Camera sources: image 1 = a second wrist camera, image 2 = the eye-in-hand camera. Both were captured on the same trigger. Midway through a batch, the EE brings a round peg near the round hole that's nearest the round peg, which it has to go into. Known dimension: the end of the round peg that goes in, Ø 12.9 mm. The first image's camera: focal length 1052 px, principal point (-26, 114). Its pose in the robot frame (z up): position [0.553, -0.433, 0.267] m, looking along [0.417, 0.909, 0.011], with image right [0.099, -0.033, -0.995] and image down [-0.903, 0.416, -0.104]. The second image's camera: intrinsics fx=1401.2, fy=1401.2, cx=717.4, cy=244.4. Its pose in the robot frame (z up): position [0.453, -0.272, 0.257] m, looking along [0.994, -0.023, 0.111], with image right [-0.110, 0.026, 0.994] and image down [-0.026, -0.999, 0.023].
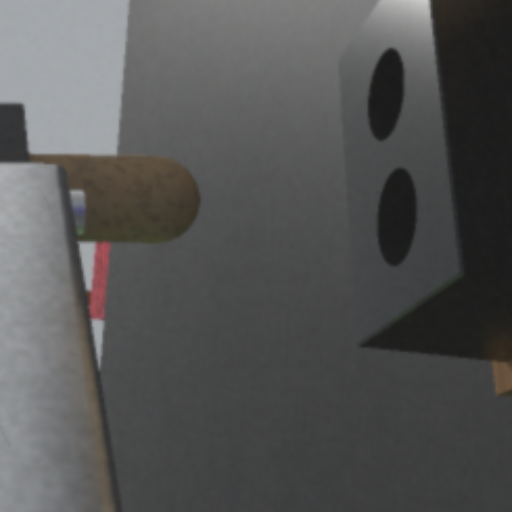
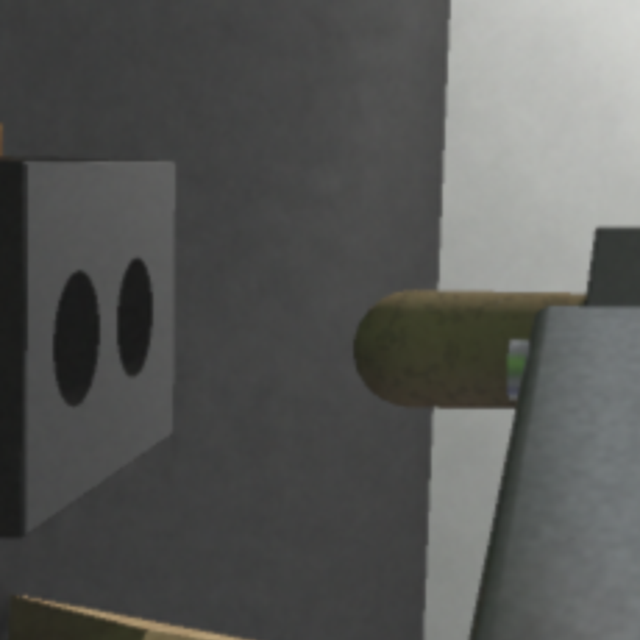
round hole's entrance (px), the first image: (396, 216)
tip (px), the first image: (198, 200)
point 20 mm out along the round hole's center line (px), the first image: (261, 202)
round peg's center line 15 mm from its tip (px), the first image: (96, 198)
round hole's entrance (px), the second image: (77, 338)
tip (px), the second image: (355, 347)
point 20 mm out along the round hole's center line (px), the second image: (268, 341)
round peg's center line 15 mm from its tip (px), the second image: (492, 350)
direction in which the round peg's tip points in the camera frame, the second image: [-1.00, -0.02, -0.02]
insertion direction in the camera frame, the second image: [-0.99, -0.02, -0.11]
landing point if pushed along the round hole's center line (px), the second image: (75, 343)
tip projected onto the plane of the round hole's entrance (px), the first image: (397, 220)
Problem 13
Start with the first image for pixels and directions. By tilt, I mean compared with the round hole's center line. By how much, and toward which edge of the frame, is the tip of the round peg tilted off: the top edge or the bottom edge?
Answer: 4.9° toward the top edge
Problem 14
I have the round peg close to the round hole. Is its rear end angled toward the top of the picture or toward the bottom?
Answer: Bottom
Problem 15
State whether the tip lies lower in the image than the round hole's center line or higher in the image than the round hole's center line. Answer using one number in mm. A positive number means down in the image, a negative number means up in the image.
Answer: 0.6
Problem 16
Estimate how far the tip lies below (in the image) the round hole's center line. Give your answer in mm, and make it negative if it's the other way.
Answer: 0.6
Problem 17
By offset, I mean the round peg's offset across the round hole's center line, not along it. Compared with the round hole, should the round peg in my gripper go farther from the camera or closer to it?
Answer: It should go farther from the camera.
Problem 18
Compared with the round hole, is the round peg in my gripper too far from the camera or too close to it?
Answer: It's too close to the camera.
